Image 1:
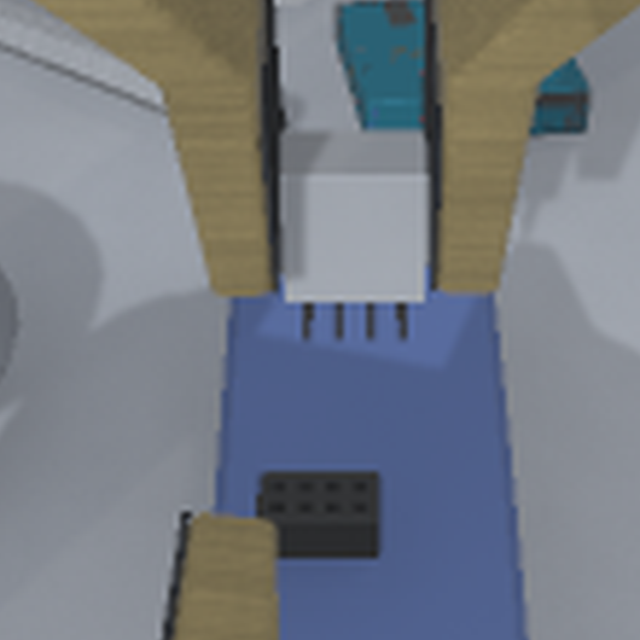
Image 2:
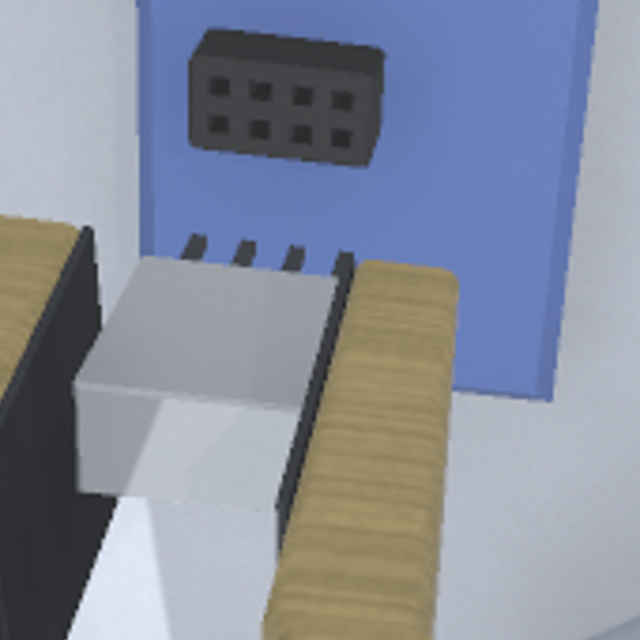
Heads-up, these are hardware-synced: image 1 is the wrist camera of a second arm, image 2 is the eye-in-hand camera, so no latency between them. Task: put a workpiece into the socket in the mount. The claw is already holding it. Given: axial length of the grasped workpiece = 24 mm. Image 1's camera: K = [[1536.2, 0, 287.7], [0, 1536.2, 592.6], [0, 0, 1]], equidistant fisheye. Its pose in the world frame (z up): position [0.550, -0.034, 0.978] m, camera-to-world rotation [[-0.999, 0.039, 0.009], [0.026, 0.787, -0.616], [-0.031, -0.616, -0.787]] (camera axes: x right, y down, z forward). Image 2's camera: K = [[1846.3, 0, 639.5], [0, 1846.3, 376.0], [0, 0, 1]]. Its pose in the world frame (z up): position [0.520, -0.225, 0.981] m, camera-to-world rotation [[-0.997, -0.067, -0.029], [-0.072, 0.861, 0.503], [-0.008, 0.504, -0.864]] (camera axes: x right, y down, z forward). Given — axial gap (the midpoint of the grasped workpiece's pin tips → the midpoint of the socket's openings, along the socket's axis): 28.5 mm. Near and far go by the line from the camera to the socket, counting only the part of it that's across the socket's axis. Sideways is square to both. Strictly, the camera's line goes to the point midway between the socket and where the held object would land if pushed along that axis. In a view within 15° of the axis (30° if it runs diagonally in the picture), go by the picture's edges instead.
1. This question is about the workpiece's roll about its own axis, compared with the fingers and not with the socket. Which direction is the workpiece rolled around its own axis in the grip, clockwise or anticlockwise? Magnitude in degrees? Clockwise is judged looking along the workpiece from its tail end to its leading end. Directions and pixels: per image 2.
0 deg

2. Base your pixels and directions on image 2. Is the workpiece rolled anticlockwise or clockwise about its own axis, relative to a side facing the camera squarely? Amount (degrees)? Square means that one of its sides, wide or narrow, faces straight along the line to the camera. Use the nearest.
Anticlockwise, 18 deg

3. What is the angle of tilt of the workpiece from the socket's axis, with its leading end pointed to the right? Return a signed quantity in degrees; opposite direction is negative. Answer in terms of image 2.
0

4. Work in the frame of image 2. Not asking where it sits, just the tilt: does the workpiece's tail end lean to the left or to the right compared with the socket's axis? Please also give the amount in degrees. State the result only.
0 deg
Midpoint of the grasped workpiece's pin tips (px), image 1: [354, 327]
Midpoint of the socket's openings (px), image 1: [319, 495]
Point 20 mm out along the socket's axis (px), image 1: [316, 381]
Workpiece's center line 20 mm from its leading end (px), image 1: [353, 185]
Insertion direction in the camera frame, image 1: [0.03, 0.62, 0.79]
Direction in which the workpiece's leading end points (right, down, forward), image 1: [0.04, 0.61, 0.79]
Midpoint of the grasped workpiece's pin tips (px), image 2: [272, 271]
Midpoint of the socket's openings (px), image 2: [280, 114]
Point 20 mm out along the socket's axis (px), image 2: [233, 214]
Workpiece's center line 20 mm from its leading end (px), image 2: [213, 416]
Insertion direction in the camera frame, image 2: [0.01, -0.50, 0.86]
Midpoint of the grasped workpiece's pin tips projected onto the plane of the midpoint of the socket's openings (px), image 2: [332, 119]
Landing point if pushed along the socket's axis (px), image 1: [354, 495]

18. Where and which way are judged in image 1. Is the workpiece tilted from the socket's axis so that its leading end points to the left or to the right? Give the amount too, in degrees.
0 deg
